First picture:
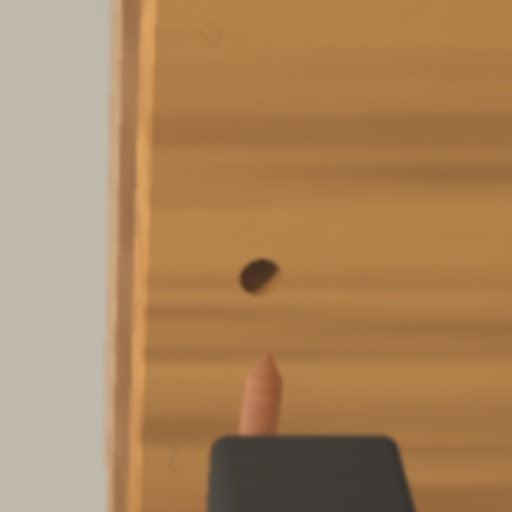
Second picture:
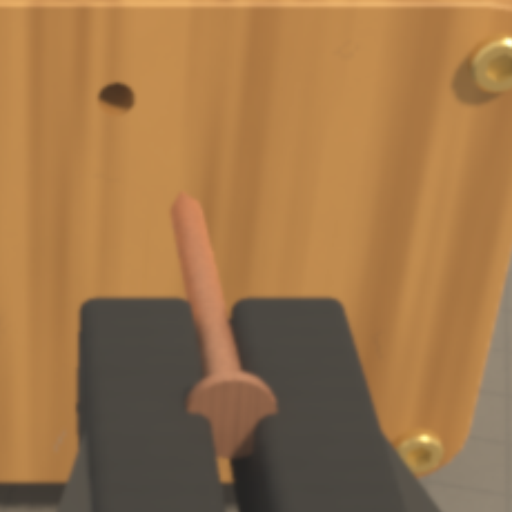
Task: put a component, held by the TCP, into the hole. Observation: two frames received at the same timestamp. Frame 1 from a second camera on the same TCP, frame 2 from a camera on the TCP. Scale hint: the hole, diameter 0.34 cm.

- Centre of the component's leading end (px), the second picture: x=181, y=193
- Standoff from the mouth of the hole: 18 mm
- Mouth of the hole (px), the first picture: x=260, y=277
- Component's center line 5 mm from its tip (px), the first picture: x=263, y=392
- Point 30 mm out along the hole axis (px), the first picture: x=301, y=499
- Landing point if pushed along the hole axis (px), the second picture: x=163, y=85

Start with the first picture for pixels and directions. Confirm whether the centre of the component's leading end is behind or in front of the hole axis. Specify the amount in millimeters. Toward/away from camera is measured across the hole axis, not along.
In front, 4 mm
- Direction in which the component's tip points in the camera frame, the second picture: [0.02, -0.44, 0.90]
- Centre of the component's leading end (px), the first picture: x=268, y=353
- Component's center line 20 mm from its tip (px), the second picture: x=206, y=307
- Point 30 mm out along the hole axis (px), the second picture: x=138, y=291
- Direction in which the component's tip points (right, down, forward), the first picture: [0.16, -0.58, 0.80]
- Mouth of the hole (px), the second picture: x=116, y=99
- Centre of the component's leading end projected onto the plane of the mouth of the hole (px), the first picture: x=246, y=231
